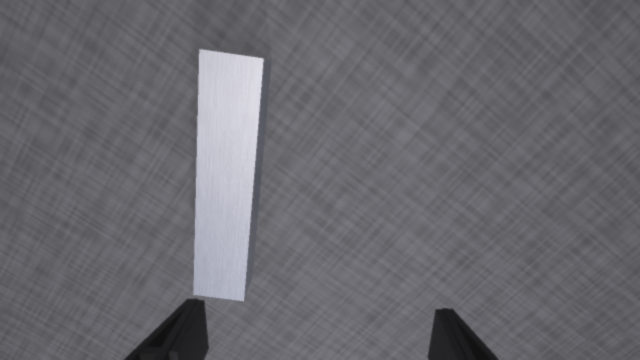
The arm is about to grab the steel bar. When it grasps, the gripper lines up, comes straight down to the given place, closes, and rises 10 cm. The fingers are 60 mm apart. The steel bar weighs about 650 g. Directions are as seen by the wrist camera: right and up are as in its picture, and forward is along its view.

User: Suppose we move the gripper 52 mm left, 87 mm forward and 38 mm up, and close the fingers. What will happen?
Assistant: It's held firmly, and lifts cleanly.

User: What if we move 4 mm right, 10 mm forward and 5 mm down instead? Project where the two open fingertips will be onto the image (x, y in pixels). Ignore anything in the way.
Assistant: (233, 326) and (434, 334)
